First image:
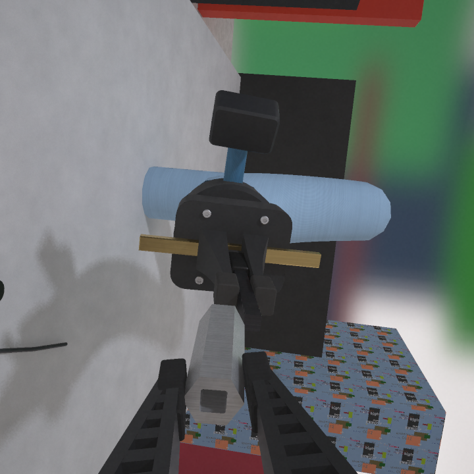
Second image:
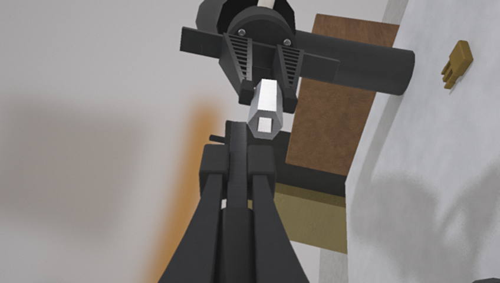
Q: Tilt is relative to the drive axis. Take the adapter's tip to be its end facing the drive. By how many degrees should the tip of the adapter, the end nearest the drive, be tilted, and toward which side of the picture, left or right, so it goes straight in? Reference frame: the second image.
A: 5° to the right
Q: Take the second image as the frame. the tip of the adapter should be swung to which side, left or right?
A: right
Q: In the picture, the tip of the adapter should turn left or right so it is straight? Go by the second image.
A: right
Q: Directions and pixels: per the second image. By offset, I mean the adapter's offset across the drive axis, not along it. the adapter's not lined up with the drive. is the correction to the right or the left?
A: to the left
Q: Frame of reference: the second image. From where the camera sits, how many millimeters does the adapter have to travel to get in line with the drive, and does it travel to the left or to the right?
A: 11 mm, to the left
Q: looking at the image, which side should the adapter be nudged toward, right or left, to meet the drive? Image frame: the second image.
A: left
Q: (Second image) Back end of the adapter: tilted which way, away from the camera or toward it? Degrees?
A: Away from the camera, 4°
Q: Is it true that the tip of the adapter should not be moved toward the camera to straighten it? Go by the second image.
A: Yes
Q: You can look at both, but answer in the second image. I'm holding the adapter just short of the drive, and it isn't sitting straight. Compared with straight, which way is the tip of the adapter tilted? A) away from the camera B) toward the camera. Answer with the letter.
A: B
